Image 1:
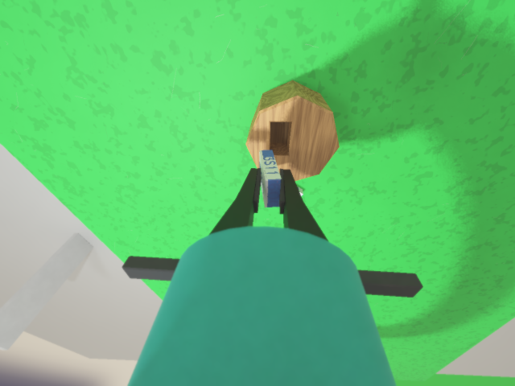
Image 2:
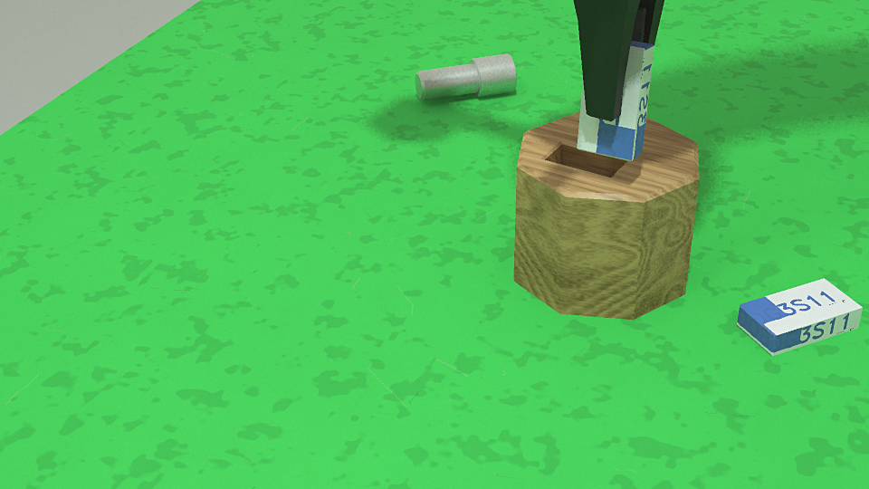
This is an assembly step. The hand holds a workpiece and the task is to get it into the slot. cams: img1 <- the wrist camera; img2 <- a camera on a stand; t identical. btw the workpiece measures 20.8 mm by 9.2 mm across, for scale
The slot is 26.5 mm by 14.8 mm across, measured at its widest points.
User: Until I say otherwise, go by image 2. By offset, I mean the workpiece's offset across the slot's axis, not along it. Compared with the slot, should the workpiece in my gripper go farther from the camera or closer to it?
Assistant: It should go farther from the camera.
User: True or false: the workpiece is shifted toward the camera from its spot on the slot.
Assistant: True
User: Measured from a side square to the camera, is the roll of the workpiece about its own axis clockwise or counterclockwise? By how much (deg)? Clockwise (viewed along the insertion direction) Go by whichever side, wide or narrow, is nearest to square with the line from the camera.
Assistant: 22.0° clockwise
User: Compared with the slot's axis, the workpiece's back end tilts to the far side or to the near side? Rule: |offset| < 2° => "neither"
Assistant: Far side
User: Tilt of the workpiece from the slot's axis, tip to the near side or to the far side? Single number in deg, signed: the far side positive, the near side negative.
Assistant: -8.7
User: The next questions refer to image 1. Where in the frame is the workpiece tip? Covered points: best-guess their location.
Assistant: (265,162)
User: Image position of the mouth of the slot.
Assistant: (279,140)
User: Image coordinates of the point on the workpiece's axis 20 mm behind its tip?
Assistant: (268,176)
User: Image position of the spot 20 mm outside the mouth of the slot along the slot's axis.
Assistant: (280,152)
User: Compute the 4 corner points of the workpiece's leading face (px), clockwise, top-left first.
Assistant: (260,150), (271,150), (270,173), (260,174)
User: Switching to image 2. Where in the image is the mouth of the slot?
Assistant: (585,158)
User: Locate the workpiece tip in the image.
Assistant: (609,152)
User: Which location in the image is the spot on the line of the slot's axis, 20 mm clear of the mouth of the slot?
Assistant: (588,109)
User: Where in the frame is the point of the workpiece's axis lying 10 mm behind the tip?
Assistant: (612,125)
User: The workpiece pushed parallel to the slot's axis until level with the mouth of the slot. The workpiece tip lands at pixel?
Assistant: (607,179)
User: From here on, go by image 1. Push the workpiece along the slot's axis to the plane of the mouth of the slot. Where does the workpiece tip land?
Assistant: (266,155)
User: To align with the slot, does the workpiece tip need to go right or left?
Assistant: Right
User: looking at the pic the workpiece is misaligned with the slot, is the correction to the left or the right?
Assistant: to the right
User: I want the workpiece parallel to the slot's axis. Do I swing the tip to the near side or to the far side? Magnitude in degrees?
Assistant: 2.0° to the near side
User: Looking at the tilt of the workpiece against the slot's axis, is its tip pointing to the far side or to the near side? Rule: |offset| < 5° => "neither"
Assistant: neither
